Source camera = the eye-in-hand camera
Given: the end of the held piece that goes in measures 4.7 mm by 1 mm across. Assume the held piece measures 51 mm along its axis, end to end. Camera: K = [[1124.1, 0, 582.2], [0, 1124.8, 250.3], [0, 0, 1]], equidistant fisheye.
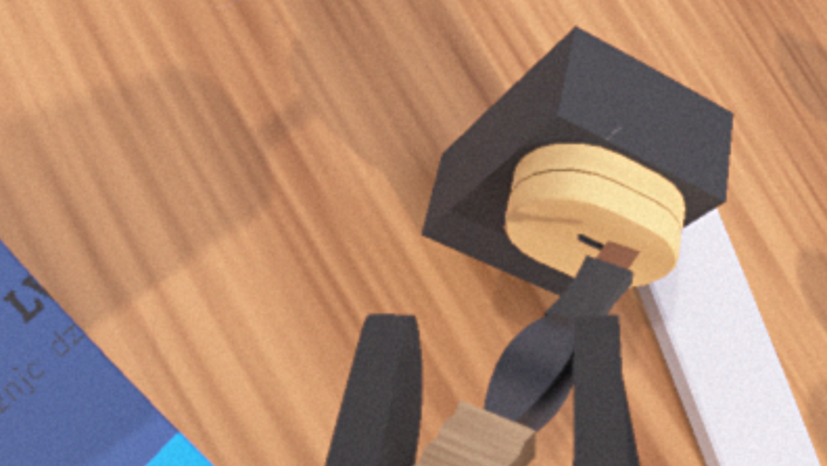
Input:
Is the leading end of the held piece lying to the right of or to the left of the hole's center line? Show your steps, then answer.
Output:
Tip at [624, 248], hole at [593, 243]
Gap along the axis ≈ 4.4 mm
Pushed straight in, it lands at [628, 220]
Its miss has a component of 31.0 px right
Scale that way ≈ 7.37 px/mm
Offset = 31.0 / 7.37 = 4.2 mm
So: right

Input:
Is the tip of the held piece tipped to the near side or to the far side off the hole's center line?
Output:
far side

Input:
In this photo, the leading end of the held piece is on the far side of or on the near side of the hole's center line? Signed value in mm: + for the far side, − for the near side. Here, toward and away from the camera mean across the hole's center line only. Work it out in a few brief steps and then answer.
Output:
Tip at [624, 248], hole at [593, 243]
Gap along the axis ≈ 4.4 mm
Pushed straight in, it lands at [628, 220]
Its miss has a component of 28.0 px to the near side
Scale that way ≈ 3.87 px/mm
Offset = 28.0 / 3.87 = 7.2 mm
So: -7.2

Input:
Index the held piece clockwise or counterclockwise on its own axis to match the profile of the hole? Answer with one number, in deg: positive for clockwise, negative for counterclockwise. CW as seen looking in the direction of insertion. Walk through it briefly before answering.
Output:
Across its tip, its midline runs from [608, 243] to [639, 253]
Matched to the hole, that would run from [611, 236] to [636, 260]
So it's rolled about 36° counterclockwise
So: 36
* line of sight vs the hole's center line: 59 deg
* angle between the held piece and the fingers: 26 deg
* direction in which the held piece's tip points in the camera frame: [0.43, -0.59, 0.68]
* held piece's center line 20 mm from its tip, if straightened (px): [603, 387]
